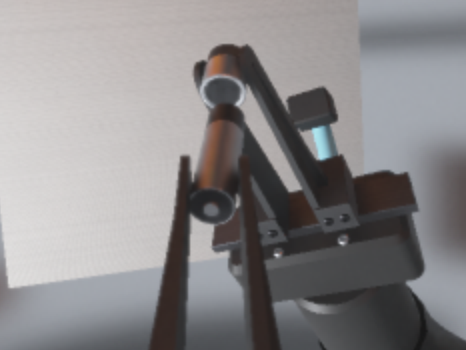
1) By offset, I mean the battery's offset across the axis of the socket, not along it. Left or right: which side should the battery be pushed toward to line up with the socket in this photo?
left

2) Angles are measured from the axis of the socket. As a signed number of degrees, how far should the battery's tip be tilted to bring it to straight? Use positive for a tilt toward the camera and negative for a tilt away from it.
+9°

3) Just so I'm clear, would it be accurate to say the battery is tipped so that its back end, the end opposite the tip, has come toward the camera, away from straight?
Yes

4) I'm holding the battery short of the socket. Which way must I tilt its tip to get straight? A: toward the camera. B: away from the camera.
A
